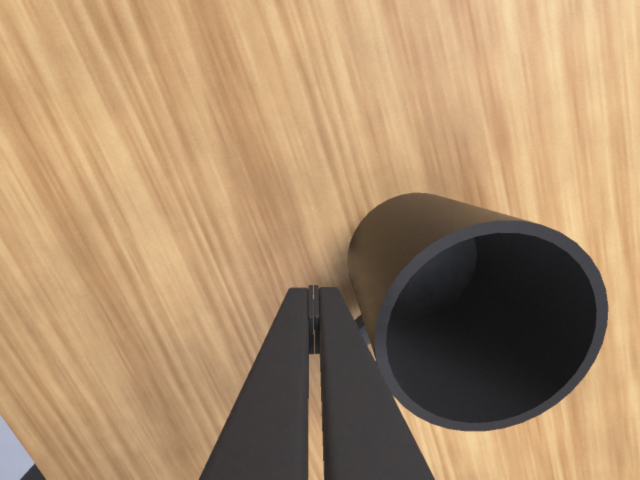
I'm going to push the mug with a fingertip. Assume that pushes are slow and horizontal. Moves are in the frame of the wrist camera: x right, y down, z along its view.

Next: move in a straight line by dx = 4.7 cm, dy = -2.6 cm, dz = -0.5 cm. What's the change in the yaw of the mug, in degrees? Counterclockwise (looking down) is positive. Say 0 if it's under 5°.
-48

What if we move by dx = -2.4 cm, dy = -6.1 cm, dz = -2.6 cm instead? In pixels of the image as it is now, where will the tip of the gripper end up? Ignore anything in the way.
(225, 104)

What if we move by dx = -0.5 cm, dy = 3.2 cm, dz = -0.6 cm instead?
(299, 398)

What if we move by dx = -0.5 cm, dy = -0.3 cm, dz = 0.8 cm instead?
(300, 290)

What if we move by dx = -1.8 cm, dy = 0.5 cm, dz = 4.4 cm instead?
(279, 295)

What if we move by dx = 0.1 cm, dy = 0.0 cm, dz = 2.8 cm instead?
(316, 290)

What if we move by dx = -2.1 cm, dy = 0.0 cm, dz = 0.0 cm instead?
(254, 302)
